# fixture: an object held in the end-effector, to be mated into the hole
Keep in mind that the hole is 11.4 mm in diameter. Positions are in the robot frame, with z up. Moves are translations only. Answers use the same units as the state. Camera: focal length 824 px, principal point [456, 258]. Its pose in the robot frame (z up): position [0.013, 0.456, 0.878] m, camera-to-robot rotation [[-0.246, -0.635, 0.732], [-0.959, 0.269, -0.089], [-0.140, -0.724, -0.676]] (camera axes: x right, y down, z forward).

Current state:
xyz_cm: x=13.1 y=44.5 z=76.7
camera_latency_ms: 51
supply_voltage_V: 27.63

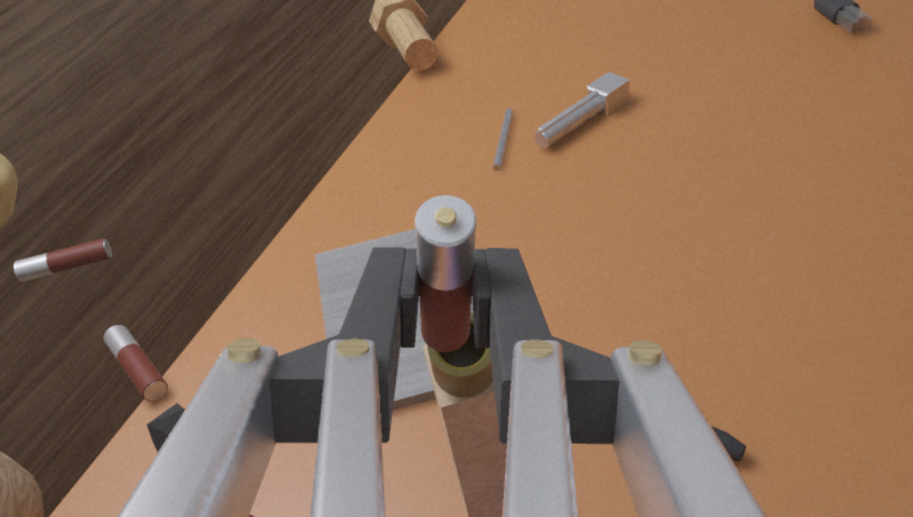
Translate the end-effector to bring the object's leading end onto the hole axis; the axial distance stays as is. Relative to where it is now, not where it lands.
x=0.1 y=-0.4 z=0.0
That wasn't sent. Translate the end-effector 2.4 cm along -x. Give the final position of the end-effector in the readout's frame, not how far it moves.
x=10.7 y=44.5 z=76.7
